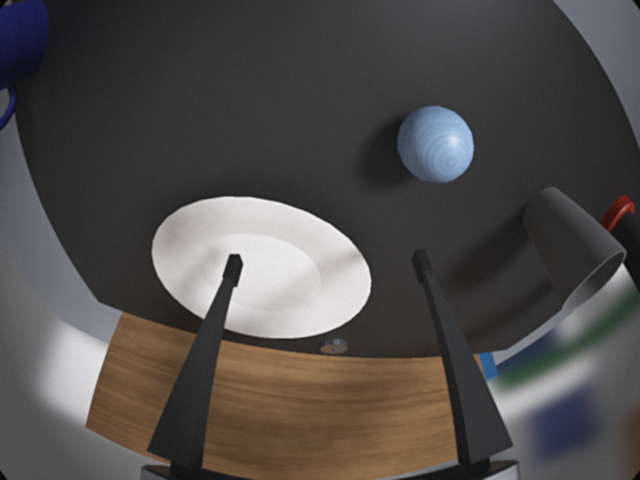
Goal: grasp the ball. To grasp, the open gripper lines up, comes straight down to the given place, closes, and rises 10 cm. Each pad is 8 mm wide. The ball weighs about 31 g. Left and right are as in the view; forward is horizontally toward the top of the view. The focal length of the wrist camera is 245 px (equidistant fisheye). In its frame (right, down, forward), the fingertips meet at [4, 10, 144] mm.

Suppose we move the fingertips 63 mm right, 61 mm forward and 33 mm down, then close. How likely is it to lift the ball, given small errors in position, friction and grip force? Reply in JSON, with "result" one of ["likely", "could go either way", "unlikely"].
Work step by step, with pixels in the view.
Open fingertips: [347, 140] and [500, 153]
Their height above the table: 23 mm
Way in: clear.
The fingers overlap it by 23 mm from their tips.
Width at the pads: 46 mm
Once gripped, the pads press on it head-on.
Weight: about 31 g
Center of mass: [435, 144], 0 mm horizontally from the middle of where it's gripped
The pads can hold that.
Answer: {"result": "likely"}
